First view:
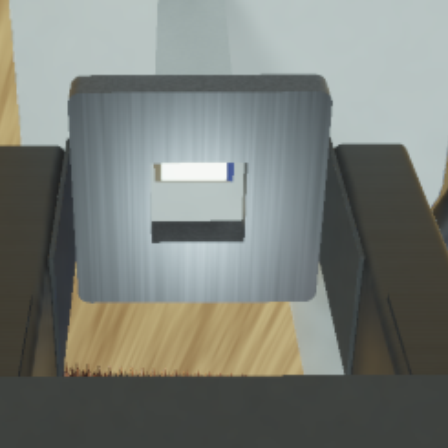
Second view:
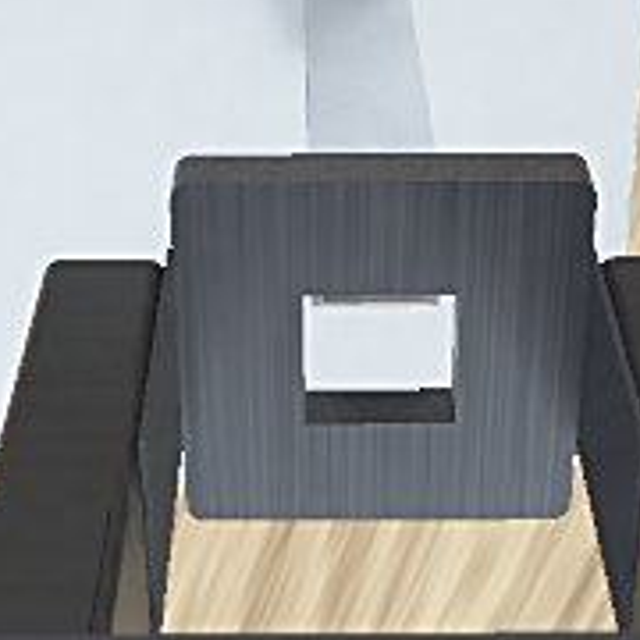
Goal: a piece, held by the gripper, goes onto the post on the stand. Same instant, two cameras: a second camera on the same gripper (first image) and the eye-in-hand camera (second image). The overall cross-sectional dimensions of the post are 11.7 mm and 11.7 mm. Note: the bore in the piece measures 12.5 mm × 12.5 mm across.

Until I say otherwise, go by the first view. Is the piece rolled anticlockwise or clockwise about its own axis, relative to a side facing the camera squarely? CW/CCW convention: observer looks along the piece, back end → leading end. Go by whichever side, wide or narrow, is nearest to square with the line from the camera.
Clockwise
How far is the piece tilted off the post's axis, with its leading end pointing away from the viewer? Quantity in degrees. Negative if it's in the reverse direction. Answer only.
1
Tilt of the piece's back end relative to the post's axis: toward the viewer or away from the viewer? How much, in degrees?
Toward, 1°
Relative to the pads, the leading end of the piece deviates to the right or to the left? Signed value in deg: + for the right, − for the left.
0
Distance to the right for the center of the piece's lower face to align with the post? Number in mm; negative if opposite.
-0.3
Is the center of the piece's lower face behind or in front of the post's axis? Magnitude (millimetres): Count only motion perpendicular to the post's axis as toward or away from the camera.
In front, 1.2 mm
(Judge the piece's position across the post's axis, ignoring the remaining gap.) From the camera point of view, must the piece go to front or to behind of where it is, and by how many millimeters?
To behind, 1.2 mm
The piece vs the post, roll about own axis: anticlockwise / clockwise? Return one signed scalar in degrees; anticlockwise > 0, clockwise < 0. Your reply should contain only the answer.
0
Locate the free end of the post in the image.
(194, 152)
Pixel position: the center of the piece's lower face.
(197, 182)
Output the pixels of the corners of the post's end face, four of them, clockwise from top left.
(161, 124), (227, 124), (226, 180), (161, 179)
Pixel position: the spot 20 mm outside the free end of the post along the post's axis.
(196, 234)
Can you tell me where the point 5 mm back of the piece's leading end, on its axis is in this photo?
(198, 203)
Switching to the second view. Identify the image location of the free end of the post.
(376, 257)
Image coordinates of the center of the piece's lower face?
(378, 327)
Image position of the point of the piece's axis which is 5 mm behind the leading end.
(380, 360)
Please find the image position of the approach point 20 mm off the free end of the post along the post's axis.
(388, 383)
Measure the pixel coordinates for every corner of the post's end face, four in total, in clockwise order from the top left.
(322, 210), (431, 209), (428, 302), (323, 303)
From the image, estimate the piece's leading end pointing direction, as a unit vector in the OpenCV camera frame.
[0.00, -0.50, 0.87]
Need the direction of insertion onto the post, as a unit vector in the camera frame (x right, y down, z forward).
[-0.02, -0.49, 0.87]
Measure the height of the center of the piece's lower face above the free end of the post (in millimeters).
9.8 mm
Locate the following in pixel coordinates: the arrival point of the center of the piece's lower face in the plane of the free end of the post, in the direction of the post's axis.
(373, 268)
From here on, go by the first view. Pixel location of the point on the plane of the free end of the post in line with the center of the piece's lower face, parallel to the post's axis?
(196, 145)
